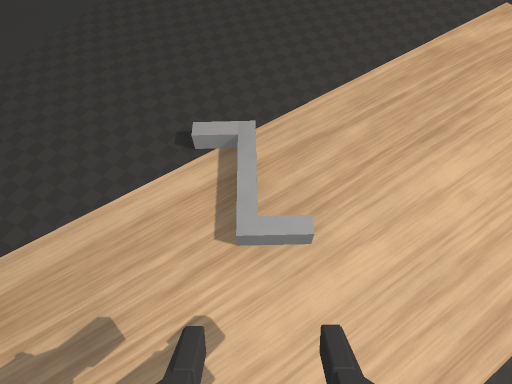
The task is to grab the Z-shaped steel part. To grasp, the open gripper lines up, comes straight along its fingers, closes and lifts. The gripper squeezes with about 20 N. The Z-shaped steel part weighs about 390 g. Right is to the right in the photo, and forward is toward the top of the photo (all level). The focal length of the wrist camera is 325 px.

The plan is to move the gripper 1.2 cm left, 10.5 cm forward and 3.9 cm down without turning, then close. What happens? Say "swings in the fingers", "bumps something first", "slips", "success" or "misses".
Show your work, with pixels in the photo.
Open fingertips: [209, 189] and [280, 188]
Their height above the table: 2.5 cm
Way in: clear.
Between the pads: nothing. They close 0.2 cm to the side of it.
Answer: misses
